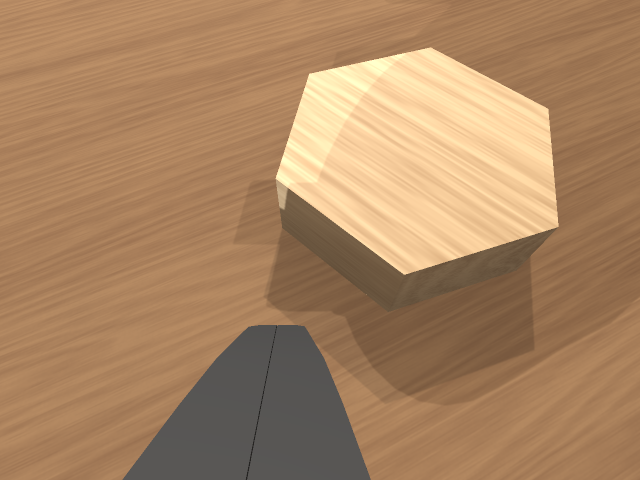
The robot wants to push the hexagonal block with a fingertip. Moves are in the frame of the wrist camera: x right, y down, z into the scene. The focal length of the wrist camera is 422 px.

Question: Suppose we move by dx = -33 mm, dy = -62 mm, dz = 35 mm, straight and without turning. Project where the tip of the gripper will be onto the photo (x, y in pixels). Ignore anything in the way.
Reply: [193, 130]

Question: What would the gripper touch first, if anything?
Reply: Nothing

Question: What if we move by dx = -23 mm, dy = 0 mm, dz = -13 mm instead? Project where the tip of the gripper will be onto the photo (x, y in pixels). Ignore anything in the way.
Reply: [173, 342]
